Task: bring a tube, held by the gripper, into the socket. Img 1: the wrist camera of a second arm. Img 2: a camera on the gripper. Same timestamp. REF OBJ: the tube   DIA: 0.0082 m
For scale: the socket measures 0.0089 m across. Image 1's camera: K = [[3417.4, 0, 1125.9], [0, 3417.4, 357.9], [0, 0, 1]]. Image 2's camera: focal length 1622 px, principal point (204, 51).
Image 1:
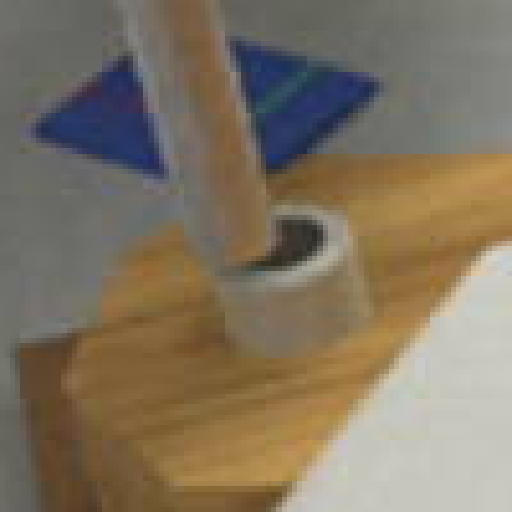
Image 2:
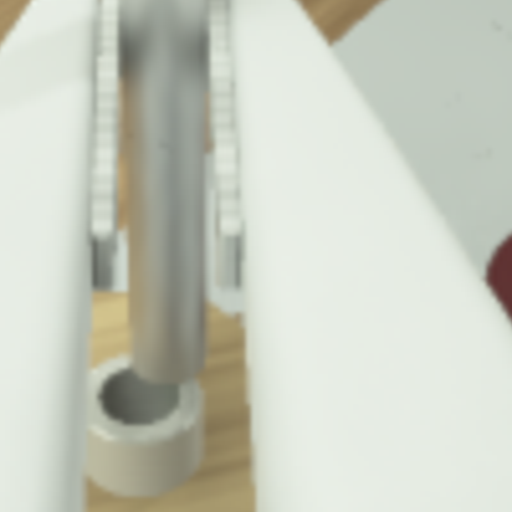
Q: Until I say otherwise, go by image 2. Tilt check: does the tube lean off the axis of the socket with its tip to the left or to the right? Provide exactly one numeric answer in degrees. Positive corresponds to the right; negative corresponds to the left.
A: 0.0
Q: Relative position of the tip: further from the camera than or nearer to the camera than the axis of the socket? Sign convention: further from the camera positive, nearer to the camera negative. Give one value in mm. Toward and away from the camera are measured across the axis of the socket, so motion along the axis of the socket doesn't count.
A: +2.8
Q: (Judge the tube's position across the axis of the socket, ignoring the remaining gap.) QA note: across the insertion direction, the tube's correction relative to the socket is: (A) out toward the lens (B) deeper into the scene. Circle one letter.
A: A
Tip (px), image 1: (234, 241)
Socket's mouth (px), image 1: (278, 244)
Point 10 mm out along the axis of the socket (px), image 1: (255, 157)
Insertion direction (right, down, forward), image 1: [0.06, 0.78, 0.62]
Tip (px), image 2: (168, 357)
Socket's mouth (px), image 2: (139, 395)
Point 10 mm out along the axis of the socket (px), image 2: (137, 327)
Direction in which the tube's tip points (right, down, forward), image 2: [0.00, 0.83, 0.56]
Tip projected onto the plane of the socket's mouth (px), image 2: (168, 375)
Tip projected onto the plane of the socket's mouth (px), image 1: (241, 265)
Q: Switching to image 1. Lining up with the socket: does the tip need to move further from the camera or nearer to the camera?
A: Further
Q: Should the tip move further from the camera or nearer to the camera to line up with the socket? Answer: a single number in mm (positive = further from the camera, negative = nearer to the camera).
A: +1.8
